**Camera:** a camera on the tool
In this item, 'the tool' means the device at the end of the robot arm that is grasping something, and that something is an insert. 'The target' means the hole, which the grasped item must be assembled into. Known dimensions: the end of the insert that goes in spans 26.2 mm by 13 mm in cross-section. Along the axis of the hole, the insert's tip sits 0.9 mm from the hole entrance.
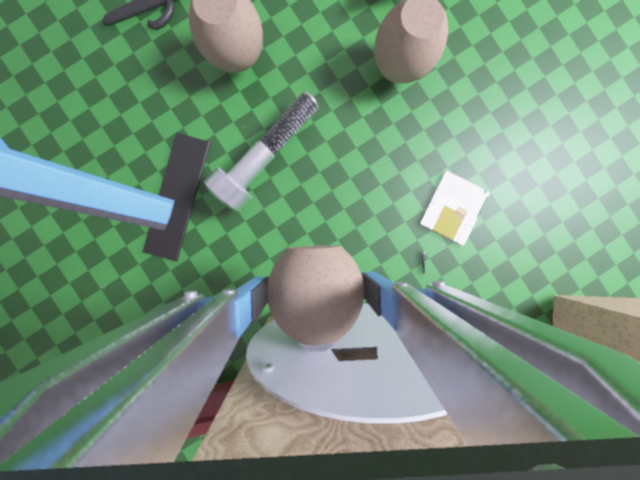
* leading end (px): [317, 349]

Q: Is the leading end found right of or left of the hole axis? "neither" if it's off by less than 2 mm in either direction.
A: left

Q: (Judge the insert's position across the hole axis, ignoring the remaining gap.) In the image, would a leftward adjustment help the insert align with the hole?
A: No

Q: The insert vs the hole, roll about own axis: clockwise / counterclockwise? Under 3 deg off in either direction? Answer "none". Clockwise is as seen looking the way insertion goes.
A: clockwise

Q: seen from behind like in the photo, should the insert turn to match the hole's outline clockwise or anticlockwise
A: anticlockwise
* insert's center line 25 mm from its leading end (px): [316, 306]
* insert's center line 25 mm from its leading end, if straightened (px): [316, 306]

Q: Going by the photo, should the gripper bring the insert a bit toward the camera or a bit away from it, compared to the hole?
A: A bit toward the camera, 4 mm.

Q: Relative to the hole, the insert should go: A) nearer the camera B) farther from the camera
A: A
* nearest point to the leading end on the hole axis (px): [355, 352]
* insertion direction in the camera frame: [0.04, 1.00, 0.00]
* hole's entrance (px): [355, 353]
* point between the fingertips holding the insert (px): [315, 285]
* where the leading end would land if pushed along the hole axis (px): [318, 350]

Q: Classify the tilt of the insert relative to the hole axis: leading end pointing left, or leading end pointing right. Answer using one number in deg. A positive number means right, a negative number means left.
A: 0
